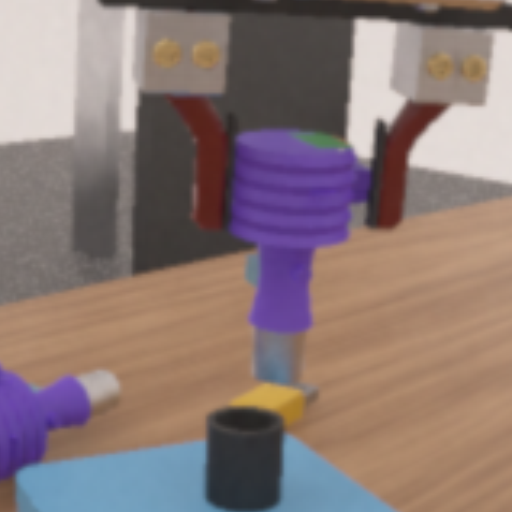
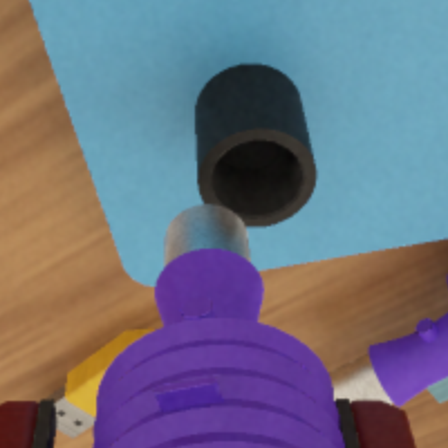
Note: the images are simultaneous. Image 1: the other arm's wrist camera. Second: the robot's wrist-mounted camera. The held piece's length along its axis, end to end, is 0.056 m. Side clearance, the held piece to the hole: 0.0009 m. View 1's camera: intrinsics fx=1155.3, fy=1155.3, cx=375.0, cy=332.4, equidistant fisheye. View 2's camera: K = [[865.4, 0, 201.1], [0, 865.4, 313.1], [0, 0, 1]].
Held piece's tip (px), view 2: [206, 237]
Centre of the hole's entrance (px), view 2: [257, 180]
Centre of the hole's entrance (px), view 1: [245, 419]
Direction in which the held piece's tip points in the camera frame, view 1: [-0.10, 0.93, 0.35]
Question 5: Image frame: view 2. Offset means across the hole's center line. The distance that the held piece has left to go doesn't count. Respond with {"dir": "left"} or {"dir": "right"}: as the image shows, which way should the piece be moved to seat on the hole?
{"dir": "right"}
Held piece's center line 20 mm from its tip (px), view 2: [210, 323]
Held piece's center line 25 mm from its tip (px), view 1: [284, 273]
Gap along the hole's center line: 9 mm
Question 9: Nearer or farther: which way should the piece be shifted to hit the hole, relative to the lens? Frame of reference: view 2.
Nearer
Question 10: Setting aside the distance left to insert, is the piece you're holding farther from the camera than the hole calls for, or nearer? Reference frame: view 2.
Farther
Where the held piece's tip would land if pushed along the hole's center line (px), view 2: [204, 200]
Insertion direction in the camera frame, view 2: [-0.03, -0.69, 0.72]
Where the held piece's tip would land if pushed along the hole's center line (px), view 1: [274, 412]
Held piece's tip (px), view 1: [276, 374]
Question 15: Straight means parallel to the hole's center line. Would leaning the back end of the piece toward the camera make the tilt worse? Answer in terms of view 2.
Yes
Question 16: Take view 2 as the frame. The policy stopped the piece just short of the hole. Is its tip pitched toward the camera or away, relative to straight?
Its tip is pitched away from the camera.
